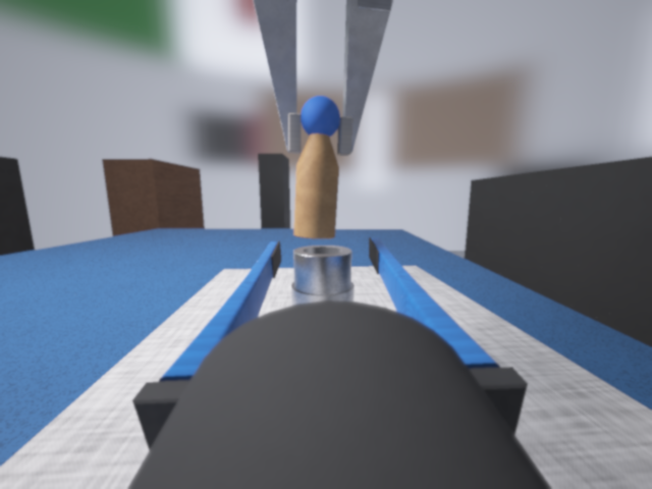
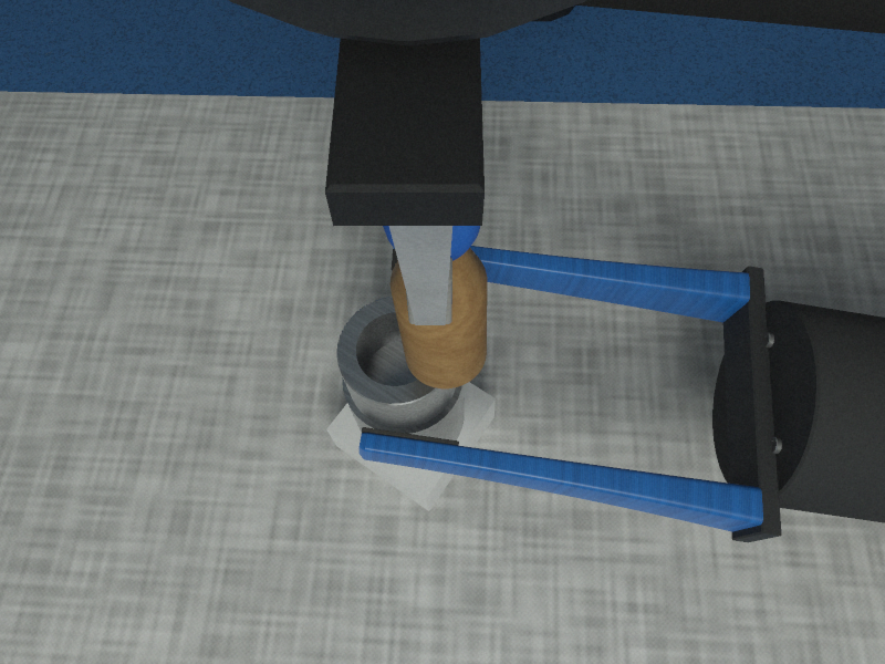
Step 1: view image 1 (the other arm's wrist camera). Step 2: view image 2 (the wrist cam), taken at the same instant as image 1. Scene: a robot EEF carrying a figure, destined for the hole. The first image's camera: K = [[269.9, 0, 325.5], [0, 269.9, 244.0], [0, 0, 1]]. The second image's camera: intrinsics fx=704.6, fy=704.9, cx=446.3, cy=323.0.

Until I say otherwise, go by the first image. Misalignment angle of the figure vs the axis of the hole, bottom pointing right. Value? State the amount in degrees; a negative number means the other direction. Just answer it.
-3
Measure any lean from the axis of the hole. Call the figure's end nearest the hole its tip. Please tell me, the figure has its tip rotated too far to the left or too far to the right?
Too far to the left.
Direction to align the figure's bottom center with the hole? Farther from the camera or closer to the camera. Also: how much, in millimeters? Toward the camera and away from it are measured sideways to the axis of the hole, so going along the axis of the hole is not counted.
farther, 16.3 mm
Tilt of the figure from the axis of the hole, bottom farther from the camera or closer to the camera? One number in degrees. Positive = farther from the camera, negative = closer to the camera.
-1
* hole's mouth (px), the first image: (322, 250)
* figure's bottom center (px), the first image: (314, 236)
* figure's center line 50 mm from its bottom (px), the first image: (319, 144)
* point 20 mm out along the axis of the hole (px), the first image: (322, 218)
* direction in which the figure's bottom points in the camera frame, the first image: [-0.06, 0.99, 0.15]
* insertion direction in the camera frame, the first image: [0.00, 0.99, 0.17]
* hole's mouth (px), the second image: (396, 348)
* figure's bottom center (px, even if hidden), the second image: (445, 352)
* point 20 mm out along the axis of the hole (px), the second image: (389, 319)
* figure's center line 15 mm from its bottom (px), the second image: (443, 326)
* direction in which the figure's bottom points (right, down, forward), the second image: [0.05, 0.49, 0.87]
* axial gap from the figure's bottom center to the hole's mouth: 11.3 mm
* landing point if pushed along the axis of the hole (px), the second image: (447, 367)
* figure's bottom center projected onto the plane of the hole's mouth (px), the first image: (314, 255)
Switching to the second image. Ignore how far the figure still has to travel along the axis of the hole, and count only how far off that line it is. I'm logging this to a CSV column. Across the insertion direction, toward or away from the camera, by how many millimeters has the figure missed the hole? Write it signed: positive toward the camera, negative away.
9.0
